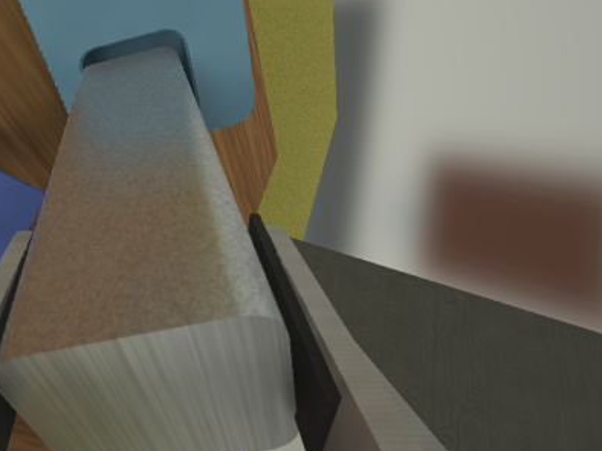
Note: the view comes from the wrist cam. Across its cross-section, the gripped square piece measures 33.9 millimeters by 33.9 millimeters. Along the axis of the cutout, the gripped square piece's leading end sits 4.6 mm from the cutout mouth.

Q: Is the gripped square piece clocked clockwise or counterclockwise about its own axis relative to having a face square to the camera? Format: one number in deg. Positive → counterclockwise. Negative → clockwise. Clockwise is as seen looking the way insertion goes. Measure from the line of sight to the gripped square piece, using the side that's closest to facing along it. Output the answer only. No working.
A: +11.0

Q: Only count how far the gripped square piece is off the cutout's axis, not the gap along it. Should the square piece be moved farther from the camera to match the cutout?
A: No

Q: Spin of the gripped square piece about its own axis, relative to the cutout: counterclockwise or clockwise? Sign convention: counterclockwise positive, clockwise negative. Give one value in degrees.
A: -0.8

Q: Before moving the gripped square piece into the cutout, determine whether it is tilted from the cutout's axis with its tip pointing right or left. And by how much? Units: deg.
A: left, 1.4°

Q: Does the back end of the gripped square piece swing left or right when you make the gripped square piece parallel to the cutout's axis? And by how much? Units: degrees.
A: left, 1.4°

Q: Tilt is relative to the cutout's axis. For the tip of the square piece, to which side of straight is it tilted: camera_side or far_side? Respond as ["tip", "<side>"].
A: ["tip", "far_side"]

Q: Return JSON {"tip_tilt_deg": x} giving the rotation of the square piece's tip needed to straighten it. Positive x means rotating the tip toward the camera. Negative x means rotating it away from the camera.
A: {"tip_tilt_deg": 2.1}

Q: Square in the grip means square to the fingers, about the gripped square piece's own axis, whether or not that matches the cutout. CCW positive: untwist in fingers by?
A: -12.7°

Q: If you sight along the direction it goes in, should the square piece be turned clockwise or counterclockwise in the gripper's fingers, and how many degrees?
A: Clockwise, 12.7 degrees

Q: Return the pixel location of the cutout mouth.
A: (141, 88)

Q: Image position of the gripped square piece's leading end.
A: (138, 100)

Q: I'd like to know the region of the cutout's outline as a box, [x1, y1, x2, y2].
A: [76, 27, 200, 139]

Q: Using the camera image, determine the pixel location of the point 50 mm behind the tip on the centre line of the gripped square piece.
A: (145, 199)

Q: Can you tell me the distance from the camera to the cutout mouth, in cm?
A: 12.6 cm

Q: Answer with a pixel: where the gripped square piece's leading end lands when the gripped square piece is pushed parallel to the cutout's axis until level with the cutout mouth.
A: (138, 94)

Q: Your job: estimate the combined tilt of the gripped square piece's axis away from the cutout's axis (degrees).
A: 2.6°
